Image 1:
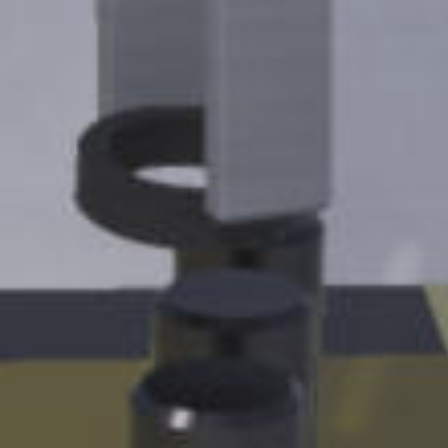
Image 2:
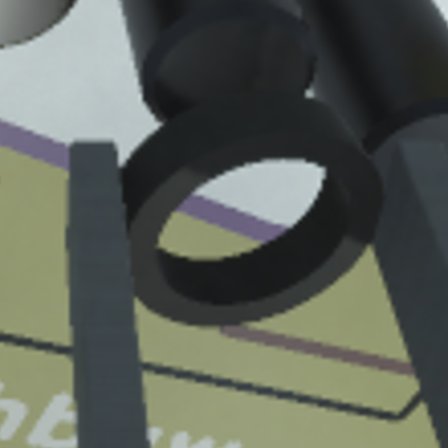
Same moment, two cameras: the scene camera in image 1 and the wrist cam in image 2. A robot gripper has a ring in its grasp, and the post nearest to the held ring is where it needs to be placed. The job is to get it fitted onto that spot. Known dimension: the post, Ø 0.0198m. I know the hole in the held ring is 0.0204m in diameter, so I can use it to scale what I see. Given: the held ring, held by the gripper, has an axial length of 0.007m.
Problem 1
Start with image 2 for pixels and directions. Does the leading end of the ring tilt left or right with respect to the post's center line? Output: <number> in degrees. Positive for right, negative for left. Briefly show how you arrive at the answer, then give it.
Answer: Leading end at (231, 190)
10 mm back along its center line: (265, 259)
If it were straight, that would be at (253, 260)
The difference has a component of 12.2 px right
At about 10.26 px/mm, that's 12.2 / 10.26 = 1.2 mm
Its tail end leans asin(1.2 / 10) = 7° that way, so its leading end points left
Answer: -7
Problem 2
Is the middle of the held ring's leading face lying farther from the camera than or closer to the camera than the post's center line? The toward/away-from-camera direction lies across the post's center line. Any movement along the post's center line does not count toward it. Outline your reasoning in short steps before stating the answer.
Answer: Image 2: leading end at (231, 190), post at (230, 81)
Image 1: leading end at (189, 202), post at (234, 292)
Let g be the gap along the axis, d the offset away from image 2's camera, and s the offset to the right in image 2
s ≈ -3.4 mm
In image 2 it looks 11.0 mm out along the axis: 0.65 g + 0.76 d + 0.02 s = 11.0
In image 1 it looks 10.7 mm out along the axis: 0.94 g - 0.24 d - 0.24 s = 10.7
Solving: g = 11.7 mm, d = 4.6 mm
Answer: farther
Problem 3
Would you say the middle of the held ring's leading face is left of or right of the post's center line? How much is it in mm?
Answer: left, 3.4 mm
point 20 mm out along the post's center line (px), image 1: (237, 134)
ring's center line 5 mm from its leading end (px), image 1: (192, 164)
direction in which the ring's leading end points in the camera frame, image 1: [-0.10, 0.94, 0.33]
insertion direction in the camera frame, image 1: [-0.04, 0.97, 0.23]
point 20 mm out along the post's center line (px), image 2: (273, 208)
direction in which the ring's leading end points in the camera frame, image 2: [-0.18, -0.61, 0.77]
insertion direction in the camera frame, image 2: [-0.06, -0.62, 0.78]
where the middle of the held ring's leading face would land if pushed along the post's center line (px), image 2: (210, 119)
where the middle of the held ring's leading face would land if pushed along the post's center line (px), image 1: (187, 294)
